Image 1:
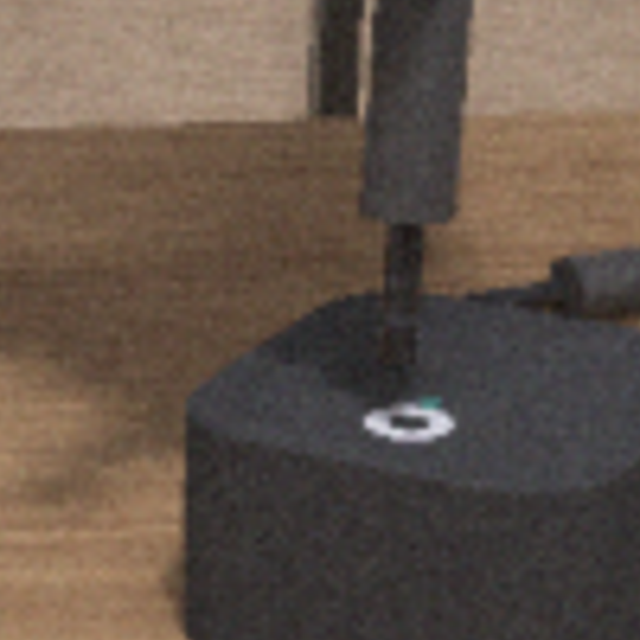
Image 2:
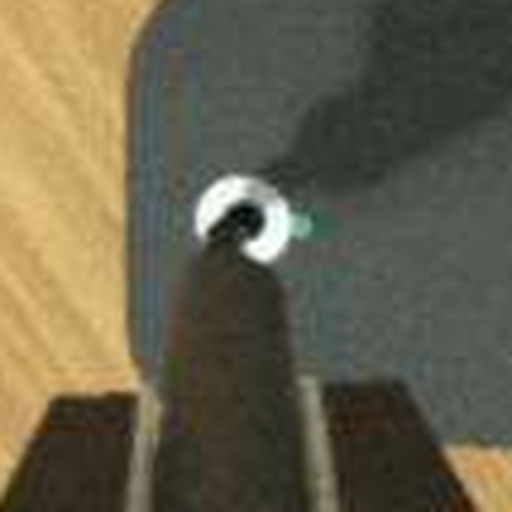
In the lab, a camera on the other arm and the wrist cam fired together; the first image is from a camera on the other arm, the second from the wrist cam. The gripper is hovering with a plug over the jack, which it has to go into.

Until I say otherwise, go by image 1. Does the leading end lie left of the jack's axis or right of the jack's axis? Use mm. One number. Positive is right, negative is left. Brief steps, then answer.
Leading end at (395, 366), jack at (409, 423)
Gap along the axis ≈ 5.7 mm
Pushed straight in, it lands at (392, 424)
Its miss has a component of 16.2 px left
Scale that way ≈ 10.9 px/mm
Offset = 16.2 / 10.9 = 1.5 mm
So: -1.5
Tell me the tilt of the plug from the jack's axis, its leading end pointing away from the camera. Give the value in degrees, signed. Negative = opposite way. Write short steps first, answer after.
If it were straight, the plug would be seen about 70° from end-on
It's seen about 76° from end-on
Its rear end leans 76 - 70 = 6° farther from the camera, so its leading end points closer to the camera
So: -6
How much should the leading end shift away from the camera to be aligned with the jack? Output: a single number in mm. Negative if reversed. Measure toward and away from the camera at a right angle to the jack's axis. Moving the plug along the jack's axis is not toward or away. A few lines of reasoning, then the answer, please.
Image 1: leading end at (395, 366), jack at (409, 423)
Image 2: leading end at (224, 234), jack at (243, 221)
Let g be the gap along the axis, d the offset away from image 1's camera, and s the offset to the right in image 1
s ≈ -1.5 mm
In image 1 it looks 5.1 mm out along the axis: 0.93 g + 0.36 d = 5.1
In image 2 it looks -1.3 mm across the axis (right is positive): 0.83 d + 0.56 s = -1.3
Solving: g = 5.7 mm, d = -0.6 mm
So: 0.6
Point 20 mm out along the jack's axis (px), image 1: (420, 215)
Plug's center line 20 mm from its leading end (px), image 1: (412, 149)
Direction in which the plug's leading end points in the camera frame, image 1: [-0.03, 0.95, 0.32]
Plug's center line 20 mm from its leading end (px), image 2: (227, 340)
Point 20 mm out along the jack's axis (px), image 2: (218, 325)
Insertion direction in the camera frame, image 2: [0.02, -0.26, 0.97]
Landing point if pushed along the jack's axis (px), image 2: (231, 208)
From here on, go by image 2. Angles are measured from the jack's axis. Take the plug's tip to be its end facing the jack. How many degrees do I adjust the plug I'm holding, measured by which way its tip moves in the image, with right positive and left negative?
6°
